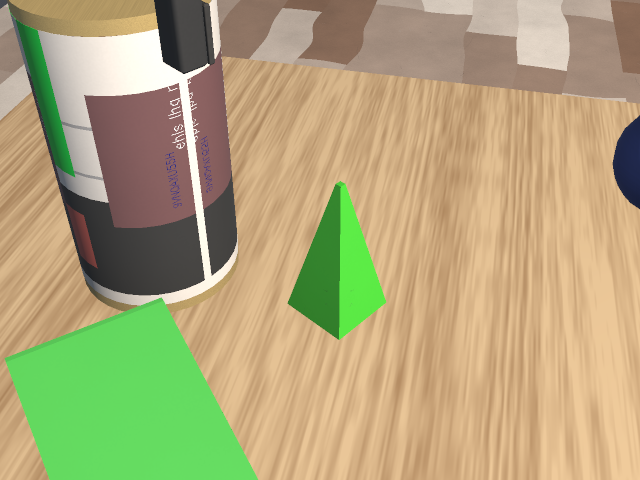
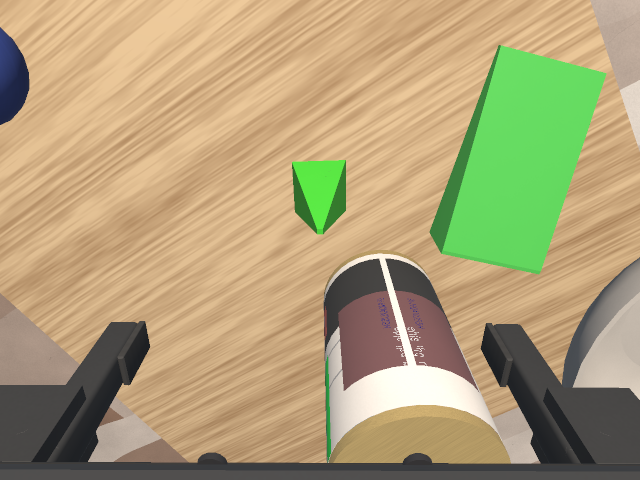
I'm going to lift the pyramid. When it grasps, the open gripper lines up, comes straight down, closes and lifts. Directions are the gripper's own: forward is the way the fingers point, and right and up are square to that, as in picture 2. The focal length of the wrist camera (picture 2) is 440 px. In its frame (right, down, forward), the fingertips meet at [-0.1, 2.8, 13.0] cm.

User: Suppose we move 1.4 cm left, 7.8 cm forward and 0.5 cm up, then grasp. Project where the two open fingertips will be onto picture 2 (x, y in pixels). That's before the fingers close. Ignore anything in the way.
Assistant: [175, 217] and [394, 218]

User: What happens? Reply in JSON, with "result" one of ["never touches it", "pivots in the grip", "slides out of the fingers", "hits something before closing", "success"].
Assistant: {"result": "success"}

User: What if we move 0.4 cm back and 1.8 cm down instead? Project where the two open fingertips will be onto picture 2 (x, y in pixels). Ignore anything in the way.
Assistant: [152, 389] and [477, 391]

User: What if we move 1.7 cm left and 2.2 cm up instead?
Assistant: [74, 266] and [436, 268]

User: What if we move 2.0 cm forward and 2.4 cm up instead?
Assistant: [158, 232] and [474, 234]

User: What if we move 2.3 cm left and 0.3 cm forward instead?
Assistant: [75, 327] and [403, 329]
